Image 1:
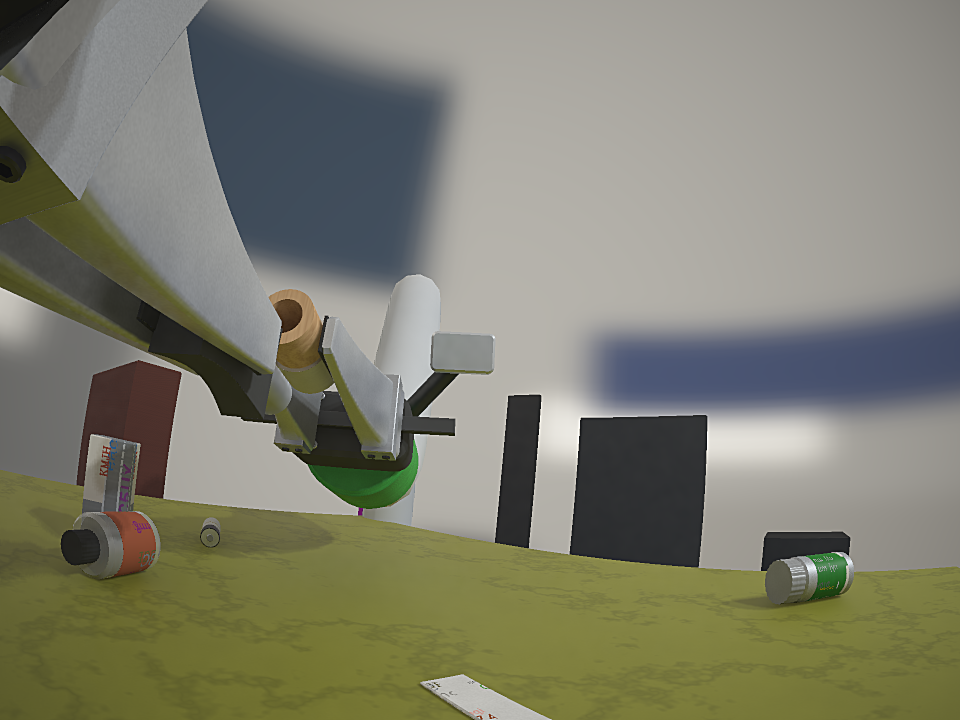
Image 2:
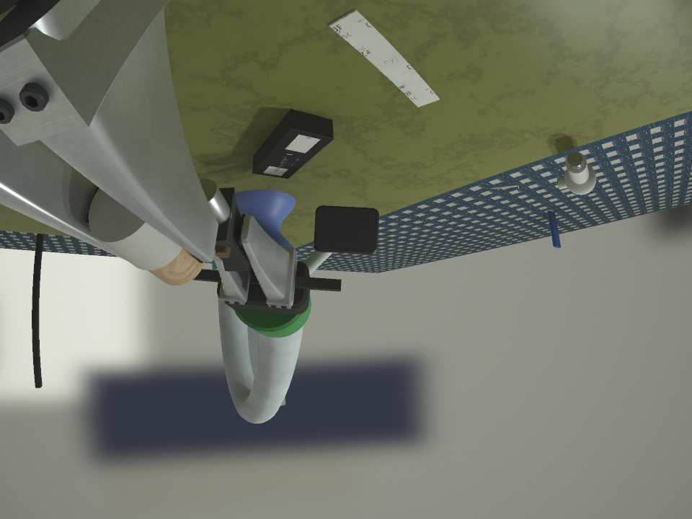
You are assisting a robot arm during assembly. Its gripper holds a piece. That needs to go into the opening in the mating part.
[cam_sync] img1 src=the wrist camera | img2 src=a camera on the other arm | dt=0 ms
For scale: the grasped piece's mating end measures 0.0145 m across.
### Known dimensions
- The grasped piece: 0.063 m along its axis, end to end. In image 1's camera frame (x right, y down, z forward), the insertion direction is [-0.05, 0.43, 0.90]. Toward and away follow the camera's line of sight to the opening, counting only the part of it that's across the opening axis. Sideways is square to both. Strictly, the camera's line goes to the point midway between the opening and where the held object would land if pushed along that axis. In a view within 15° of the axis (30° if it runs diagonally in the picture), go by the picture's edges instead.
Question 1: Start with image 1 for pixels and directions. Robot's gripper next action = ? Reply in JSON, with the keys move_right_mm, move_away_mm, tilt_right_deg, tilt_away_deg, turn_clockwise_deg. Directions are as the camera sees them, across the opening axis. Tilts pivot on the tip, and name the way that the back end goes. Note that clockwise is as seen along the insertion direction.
{"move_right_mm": 19.8, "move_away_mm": 26.1, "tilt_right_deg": 0, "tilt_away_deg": 0, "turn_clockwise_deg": 0}

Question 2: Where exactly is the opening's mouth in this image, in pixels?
(284, 315)

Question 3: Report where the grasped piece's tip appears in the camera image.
(273, 395)

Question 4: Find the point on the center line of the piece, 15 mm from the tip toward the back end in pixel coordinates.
(257, 377)

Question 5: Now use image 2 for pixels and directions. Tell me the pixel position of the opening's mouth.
(179, 257)

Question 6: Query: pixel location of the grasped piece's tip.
(202, 191)

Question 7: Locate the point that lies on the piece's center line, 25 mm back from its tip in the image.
(219, 217)

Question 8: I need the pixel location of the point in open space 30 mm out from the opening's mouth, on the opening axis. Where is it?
(205, 281)

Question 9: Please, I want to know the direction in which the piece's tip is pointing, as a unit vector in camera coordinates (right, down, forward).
[0.00, -0.37, -0.93]

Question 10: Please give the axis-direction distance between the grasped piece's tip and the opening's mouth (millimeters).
1.9 mm

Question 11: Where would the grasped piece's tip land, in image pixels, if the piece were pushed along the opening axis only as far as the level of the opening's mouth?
(200, 189)

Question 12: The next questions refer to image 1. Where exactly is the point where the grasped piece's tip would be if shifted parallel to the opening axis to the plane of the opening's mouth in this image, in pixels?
(274, 397)
